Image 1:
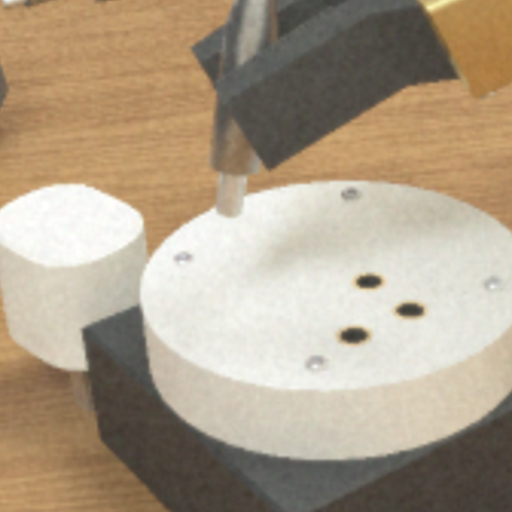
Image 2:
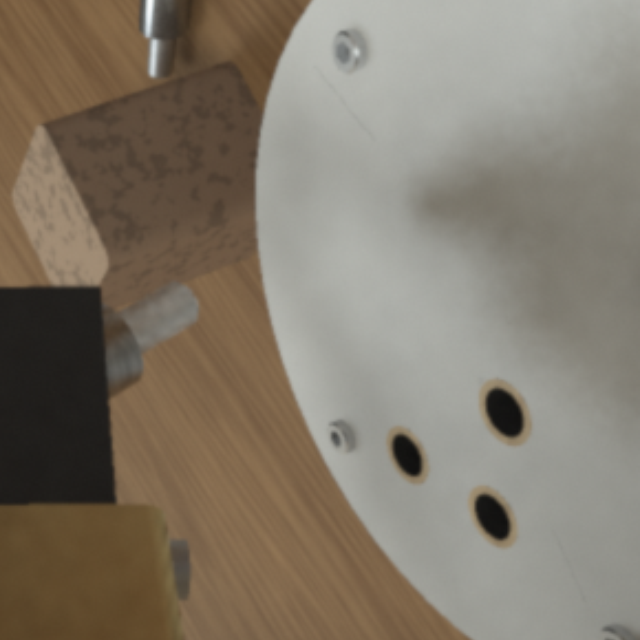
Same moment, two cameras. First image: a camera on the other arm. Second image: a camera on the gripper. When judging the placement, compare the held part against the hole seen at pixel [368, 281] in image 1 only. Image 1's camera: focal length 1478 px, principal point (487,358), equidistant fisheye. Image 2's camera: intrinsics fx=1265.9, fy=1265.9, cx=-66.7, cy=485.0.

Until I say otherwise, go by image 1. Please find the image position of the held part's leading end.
(228,214)
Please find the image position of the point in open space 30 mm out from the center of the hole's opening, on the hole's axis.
(364,154)
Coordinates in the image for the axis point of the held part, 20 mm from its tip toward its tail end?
(239,122)
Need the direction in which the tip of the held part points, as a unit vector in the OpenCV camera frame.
[-0.19, 0.84, 0.50]
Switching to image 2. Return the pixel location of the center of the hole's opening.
(504,412)
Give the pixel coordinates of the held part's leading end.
(186,300)
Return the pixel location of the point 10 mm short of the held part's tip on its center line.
(119,339)
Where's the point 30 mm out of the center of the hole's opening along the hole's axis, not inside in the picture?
(263,515)
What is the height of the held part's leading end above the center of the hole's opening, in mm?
22
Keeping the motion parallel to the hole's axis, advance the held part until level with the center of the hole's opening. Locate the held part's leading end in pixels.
(346,239)
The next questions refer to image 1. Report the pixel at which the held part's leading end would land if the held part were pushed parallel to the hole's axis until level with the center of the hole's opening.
(236,306)
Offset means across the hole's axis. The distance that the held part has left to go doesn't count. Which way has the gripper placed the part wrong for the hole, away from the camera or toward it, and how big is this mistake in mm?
Toward the camera, 6 mm.
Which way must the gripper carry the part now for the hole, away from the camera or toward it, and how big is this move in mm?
Away from the camera, 6 mm.
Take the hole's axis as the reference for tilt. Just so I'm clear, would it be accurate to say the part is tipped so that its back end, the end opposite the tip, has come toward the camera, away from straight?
No
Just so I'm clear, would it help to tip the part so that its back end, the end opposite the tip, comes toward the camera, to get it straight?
Yes
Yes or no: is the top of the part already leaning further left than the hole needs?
no
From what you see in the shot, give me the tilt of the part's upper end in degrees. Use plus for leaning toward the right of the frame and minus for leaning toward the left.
10°
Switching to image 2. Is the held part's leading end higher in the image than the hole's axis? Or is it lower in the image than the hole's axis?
higher
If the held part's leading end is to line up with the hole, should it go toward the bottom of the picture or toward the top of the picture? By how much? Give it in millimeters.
25 mm down
